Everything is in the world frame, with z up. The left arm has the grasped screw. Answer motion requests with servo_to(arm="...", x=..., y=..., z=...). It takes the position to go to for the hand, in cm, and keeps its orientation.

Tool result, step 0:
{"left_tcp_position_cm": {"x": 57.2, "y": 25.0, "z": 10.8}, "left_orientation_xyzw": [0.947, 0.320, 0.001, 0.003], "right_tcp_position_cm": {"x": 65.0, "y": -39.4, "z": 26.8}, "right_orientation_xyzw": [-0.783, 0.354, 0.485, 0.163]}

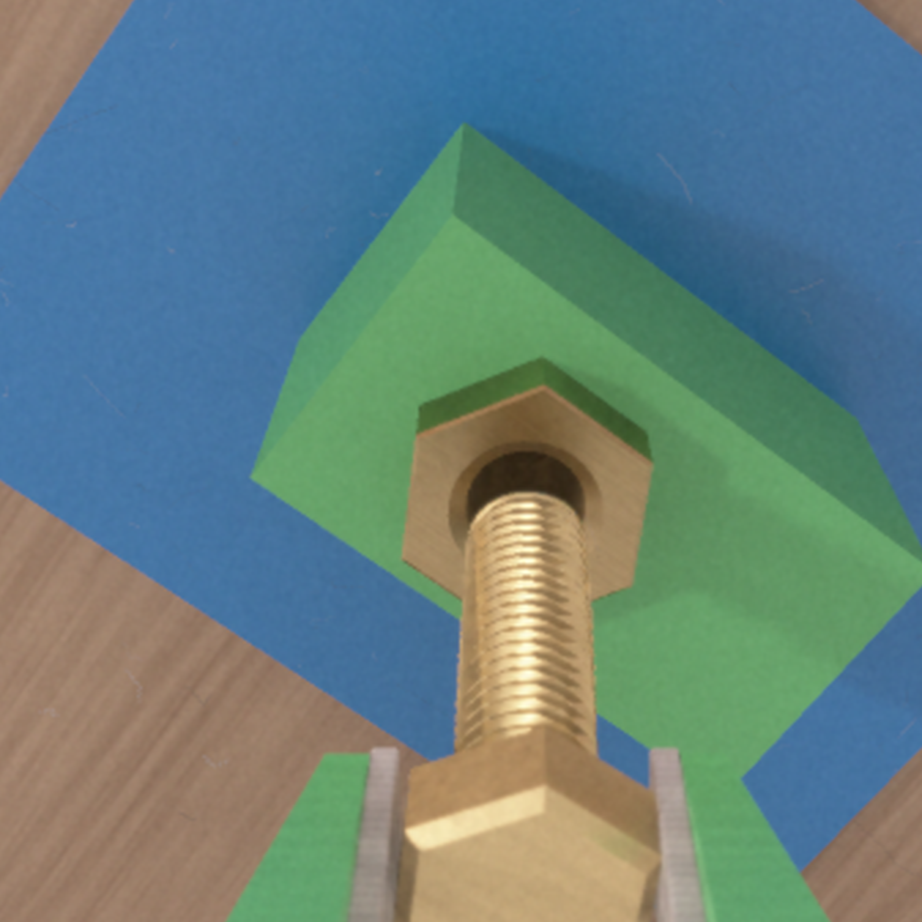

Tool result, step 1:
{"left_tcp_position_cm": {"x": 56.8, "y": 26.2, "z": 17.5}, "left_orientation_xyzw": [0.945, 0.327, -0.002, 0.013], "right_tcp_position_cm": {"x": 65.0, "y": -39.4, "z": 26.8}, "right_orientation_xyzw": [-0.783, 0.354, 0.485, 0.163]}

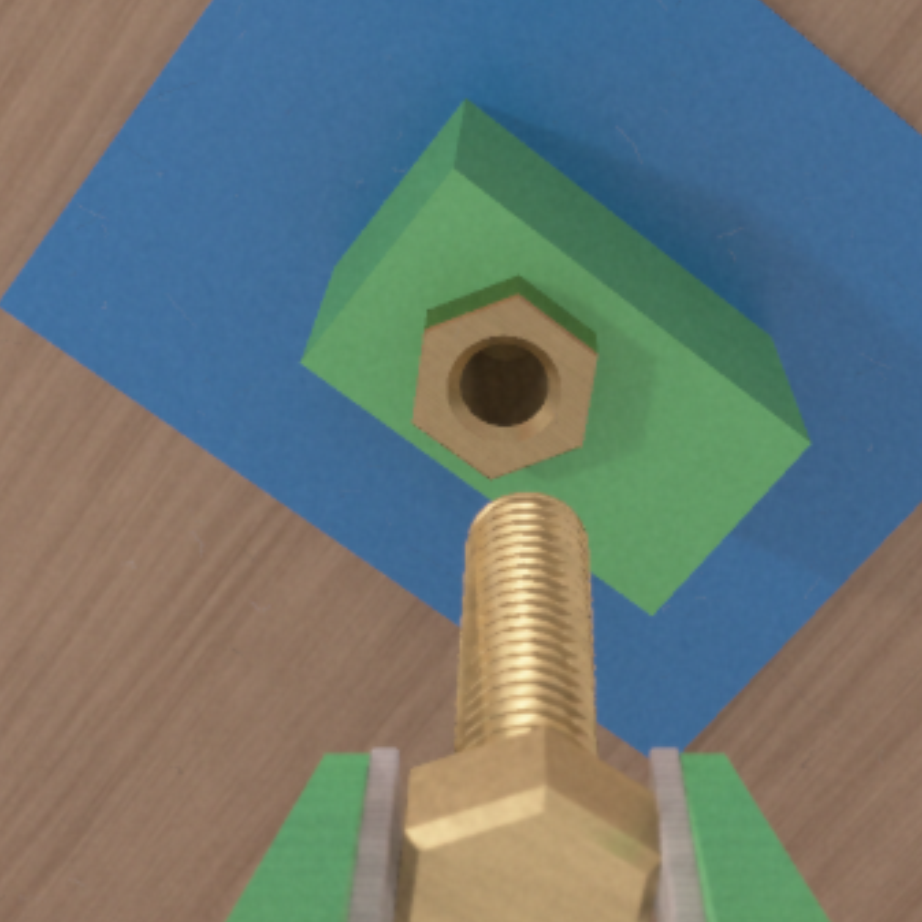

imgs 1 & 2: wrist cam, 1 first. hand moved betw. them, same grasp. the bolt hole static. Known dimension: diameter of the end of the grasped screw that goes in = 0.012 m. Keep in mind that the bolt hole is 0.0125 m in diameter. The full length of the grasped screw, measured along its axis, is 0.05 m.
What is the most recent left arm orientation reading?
[0.945, 0.327, -0.002, 0.013]
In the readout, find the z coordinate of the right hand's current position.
26.8 cm
